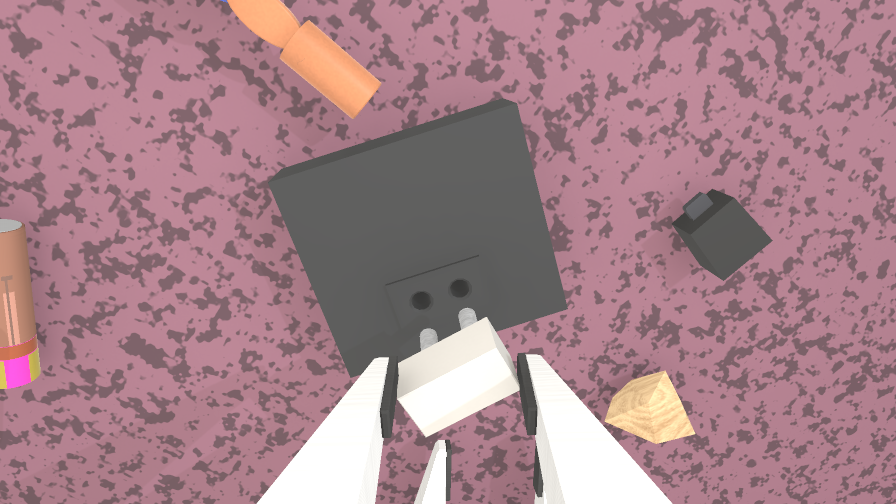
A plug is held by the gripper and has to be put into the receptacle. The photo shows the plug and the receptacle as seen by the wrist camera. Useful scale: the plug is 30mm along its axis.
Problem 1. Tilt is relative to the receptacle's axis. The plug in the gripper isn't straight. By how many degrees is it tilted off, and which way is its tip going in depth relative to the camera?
4°, tip toward the camera

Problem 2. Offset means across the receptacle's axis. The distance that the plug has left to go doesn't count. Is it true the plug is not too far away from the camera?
No

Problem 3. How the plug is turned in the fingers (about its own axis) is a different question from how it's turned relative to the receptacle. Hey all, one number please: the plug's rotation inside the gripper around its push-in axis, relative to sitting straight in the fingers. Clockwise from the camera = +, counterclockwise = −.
-27°

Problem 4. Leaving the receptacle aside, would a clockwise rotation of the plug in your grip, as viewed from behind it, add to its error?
No

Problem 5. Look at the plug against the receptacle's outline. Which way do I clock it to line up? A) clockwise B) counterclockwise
A

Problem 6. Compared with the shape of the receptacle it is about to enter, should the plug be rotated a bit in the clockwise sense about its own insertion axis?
Yes

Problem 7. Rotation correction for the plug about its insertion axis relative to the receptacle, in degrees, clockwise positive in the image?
+12
